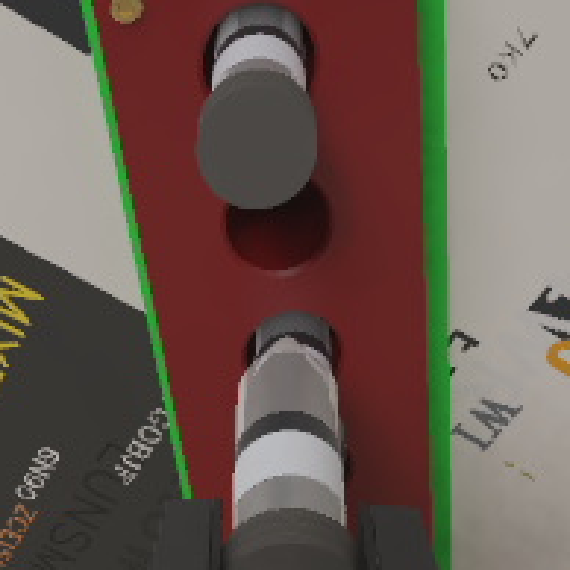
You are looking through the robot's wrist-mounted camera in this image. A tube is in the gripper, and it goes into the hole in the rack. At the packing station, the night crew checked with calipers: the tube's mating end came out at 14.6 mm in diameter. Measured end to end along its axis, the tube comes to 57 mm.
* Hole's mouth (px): (277, 225)
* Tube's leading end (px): (286, 347)
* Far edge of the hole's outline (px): (277, 273)
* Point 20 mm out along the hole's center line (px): (277, 280)
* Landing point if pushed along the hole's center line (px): (285, 230)
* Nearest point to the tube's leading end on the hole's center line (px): (277, 341)
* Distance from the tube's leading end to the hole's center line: 1.8 mm
